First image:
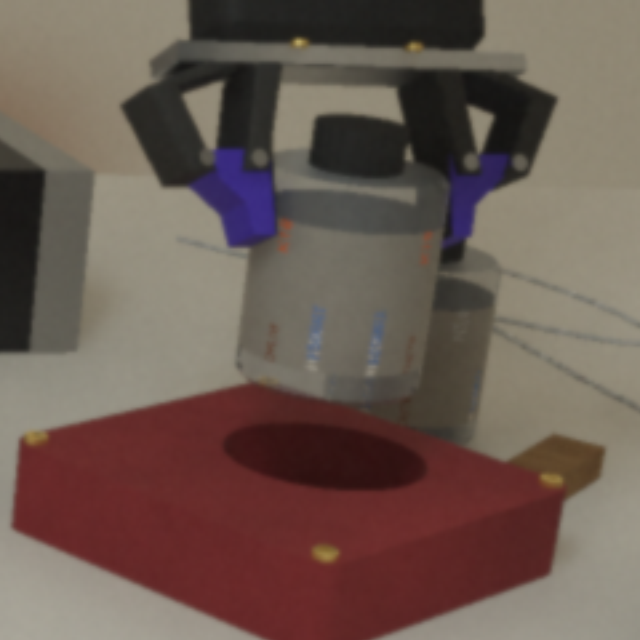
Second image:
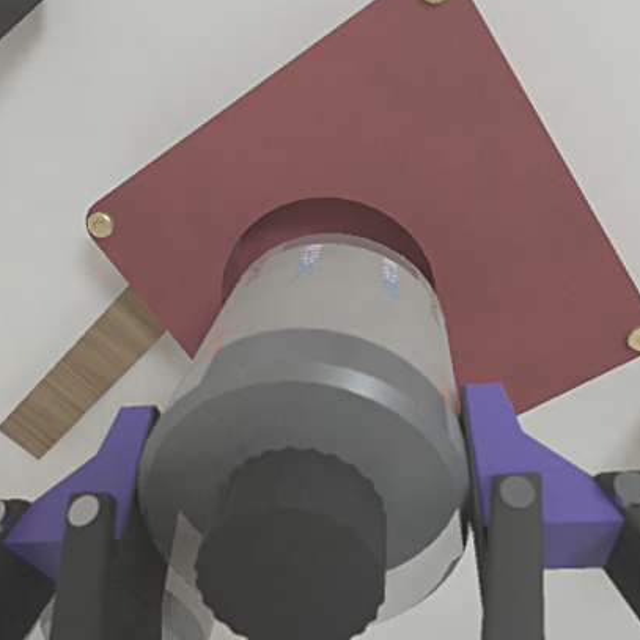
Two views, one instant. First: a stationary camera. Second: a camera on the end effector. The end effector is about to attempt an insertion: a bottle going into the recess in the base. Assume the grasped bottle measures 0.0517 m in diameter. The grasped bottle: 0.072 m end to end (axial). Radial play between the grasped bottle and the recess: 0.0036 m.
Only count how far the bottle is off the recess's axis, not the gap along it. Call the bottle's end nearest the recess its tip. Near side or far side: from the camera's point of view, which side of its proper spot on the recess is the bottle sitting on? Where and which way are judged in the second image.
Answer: Near side
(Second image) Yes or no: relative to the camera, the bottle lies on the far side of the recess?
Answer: No
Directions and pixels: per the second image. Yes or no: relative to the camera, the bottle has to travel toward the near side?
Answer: No
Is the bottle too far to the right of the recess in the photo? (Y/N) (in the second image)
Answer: Y
